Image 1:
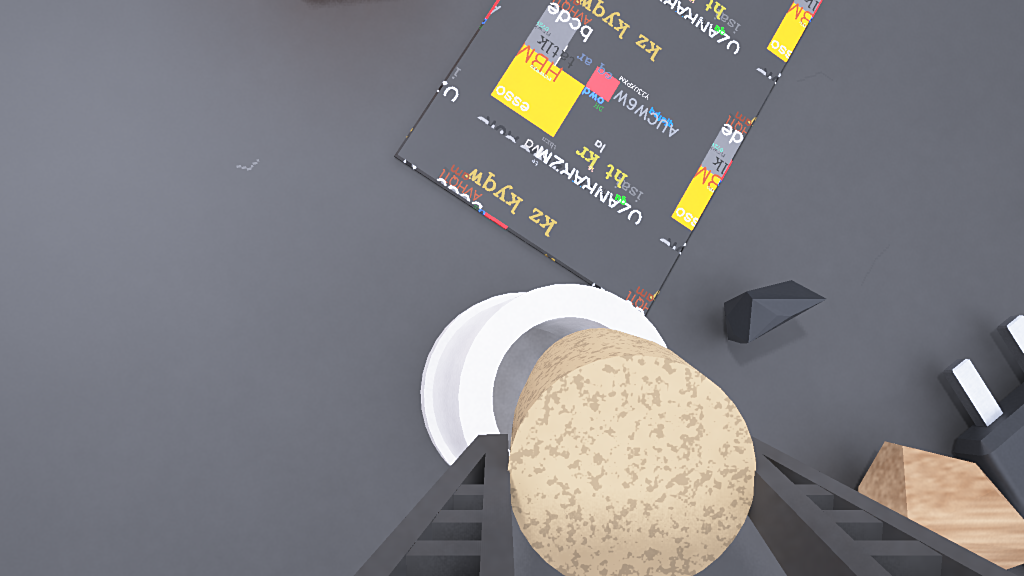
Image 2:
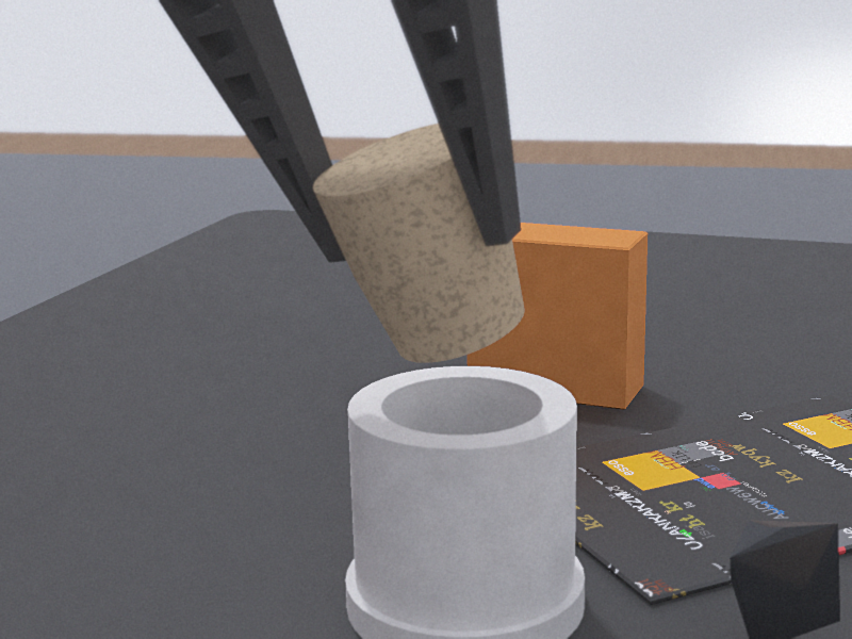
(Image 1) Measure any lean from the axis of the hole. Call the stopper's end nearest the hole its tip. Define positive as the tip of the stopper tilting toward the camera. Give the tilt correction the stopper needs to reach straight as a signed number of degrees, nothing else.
11
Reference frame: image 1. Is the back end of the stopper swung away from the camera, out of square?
No
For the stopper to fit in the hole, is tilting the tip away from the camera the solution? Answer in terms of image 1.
No
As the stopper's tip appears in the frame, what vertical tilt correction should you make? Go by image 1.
Tip tilted down
